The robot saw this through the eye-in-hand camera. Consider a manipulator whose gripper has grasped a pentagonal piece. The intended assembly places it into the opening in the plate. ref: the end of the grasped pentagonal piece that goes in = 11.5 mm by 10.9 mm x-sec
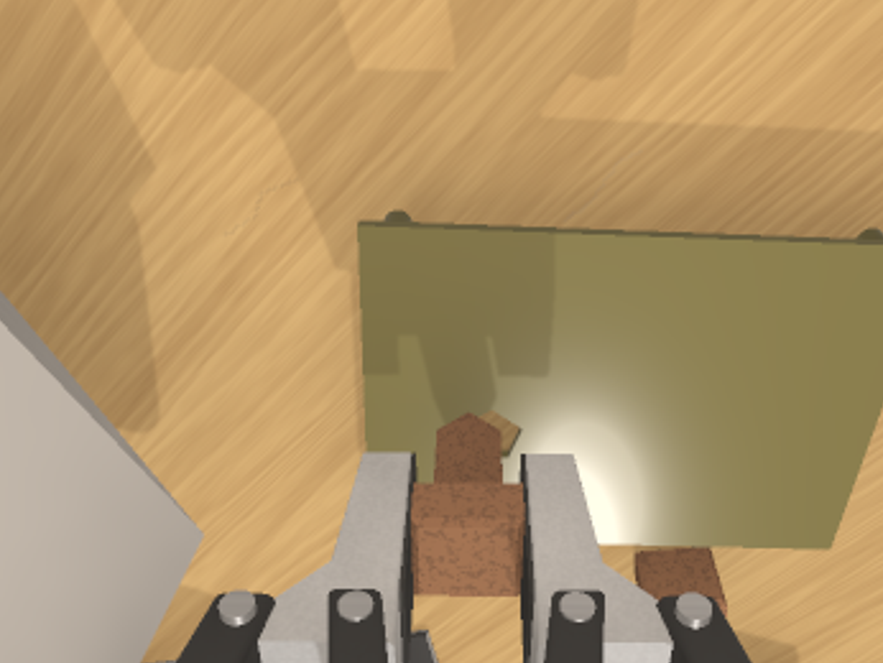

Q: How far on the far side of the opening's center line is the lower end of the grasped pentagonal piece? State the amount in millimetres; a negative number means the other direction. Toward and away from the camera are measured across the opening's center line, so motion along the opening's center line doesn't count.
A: -3

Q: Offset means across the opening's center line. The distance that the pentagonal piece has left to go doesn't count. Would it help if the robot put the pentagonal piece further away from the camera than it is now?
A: Yes

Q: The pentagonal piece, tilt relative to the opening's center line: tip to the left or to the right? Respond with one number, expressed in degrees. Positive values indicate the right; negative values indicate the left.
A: 0

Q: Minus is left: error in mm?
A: -4 mm

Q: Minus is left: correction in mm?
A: 4 mm
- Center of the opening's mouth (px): (490, 436)
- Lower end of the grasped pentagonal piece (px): (468, 438)
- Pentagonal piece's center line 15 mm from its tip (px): (468, 496)
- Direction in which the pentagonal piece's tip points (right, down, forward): [-0.01, -0.56, 0.83]
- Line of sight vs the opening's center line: 39°
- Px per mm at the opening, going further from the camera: 4.2
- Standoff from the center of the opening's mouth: 4 mm
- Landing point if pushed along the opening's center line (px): (468, 423)
